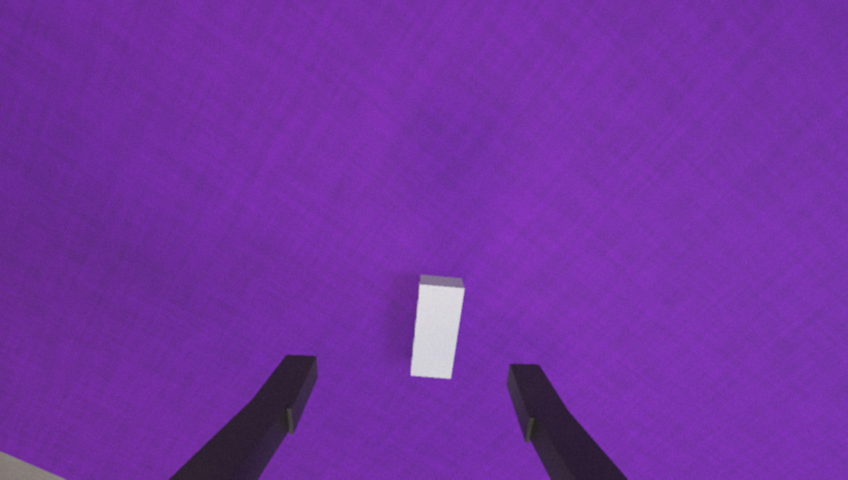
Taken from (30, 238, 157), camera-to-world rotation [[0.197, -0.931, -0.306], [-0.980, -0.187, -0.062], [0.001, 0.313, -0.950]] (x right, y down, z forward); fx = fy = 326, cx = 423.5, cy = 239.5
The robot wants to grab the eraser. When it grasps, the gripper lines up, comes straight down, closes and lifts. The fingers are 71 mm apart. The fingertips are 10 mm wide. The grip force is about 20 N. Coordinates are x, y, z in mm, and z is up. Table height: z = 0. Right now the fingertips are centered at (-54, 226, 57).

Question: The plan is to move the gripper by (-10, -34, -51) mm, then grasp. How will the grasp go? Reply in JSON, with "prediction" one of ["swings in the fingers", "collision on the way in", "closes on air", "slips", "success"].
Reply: {"prediction": "success"}
